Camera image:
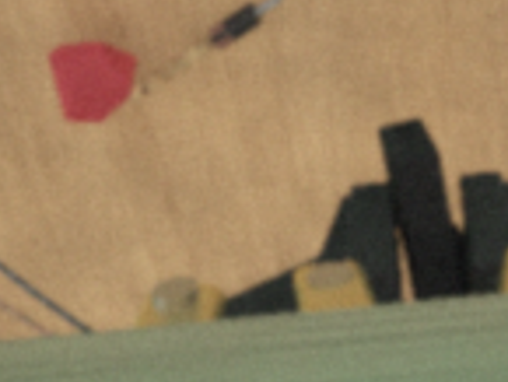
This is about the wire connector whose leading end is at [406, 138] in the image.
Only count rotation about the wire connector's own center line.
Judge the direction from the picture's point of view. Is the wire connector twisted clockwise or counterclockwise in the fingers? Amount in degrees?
Counterclockwise, 8 degrees
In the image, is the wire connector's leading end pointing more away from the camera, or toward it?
Toward
